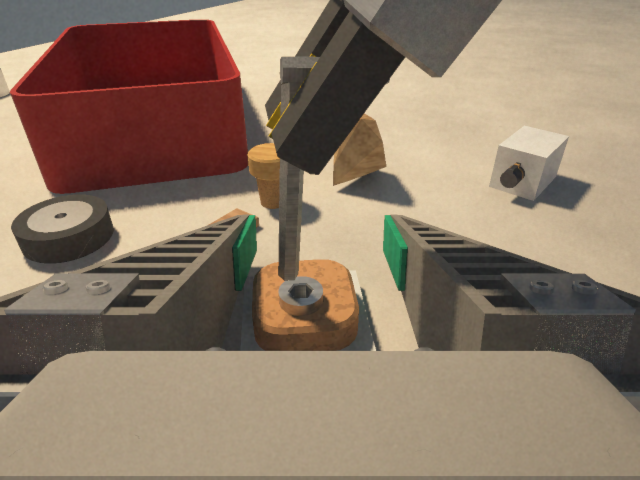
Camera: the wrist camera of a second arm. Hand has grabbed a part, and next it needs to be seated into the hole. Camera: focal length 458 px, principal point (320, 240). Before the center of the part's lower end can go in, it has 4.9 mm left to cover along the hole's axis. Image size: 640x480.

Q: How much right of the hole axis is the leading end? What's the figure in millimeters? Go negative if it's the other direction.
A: -4
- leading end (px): (288, 275)
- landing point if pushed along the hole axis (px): (288, 287)

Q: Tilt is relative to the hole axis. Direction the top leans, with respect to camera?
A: Toward the camera.

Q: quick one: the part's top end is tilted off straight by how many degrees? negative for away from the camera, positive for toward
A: +3°

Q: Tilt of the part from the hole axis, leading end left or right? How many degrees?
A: left, 4°

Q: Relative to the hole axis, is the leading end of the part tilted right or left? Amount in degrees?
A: left, 4°
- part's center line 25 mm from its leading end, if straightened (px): (284, 206)
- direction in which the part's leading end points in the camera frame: [-0.07, 0.79, 0.61]
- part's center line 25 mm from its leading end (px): (290, 208)

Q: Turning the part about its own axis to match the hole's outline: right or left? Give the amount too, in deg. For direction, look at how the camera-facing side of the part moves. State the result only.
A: left, 5°
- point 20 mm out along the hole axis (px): (299, 238)
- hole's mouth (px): (300, 290)
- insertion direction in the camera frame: [0.00, 0.82, 0.57]
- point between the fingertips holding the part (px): (287, 141)

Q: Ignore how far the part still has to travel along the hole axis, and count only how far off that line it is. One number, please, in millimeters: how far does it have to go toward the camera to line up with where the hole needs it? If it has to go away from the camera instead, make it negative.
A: +2 mm

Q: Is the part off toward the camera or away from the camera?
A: away from the camera
